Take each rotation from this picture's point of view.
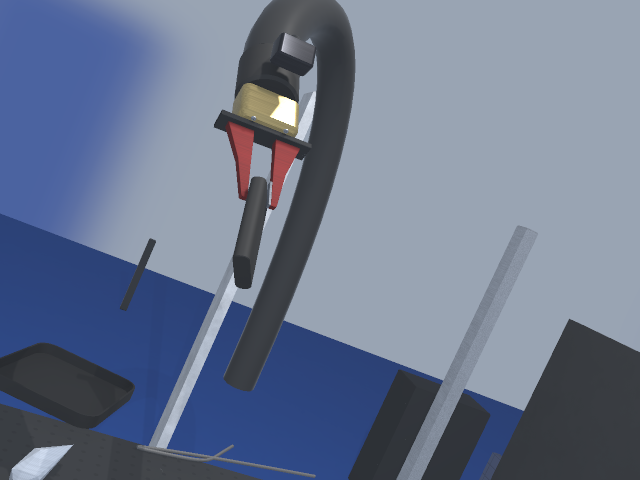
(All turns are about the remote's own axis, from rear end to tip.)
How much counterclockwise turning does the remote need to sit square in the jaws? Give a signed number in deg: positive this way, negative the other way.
-26
